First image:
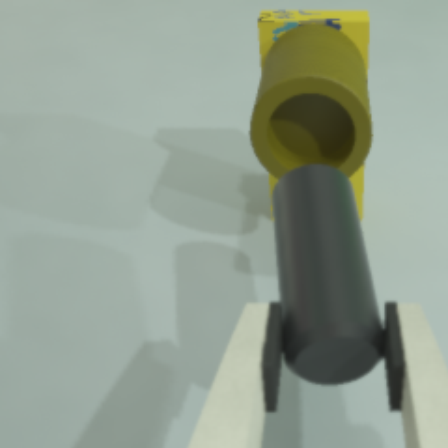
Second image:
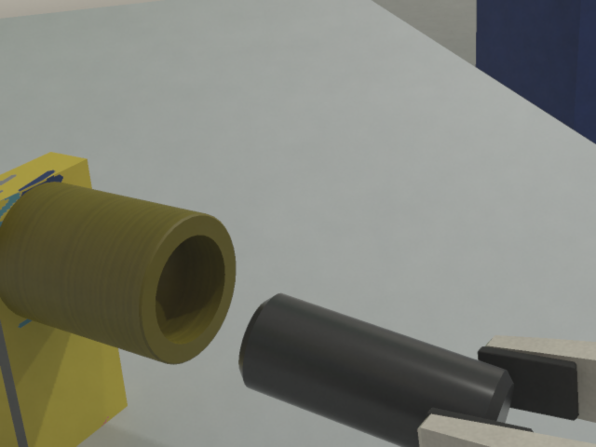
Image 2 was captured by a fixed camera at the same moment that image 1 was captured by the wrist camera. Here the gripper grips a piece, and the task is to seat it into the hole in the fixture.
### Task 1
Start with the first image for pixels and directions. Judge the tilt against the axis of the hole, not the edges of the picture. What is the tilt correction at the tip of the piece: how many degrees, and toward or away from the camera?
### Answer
9° away from the camera
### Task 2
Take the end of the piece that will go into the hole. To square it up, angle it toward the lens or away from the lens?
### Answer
Away from the lens
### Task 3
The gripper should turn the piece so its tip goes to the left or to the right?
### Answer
So the tip goes to the right.
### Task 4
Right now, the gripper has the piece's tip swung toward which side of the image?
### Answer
Left
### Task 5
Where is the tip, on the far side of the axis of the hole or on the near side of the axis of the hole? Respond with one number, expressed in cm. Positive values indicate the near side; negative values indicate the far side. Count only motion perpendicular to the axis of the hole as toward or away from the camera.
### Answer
-0.77
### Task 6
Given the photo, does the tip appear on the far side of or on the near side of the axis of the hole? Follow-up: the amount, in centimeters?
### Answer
far side, 0.77 cm
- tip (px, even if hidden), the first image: (312, 192)
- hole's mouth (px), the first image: (311, 136)
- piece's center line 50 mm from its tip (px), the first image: (335, 355)
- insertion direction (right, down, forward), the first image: [-0.01, -0.62, 0.78]
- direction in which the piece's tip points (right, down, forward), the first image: [-0.12, -0.74, 0.66]
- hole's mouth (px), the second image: (191, 289)
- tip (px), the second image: (258, 337)
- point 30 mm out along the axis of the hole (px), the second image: (312, 322)
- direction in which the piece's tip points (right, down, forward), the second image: [-0.90, -0.28, 0.34]
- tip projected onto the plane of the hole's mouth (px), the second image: (197, 320)
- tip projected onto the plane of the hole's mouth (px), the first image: (313, 162)
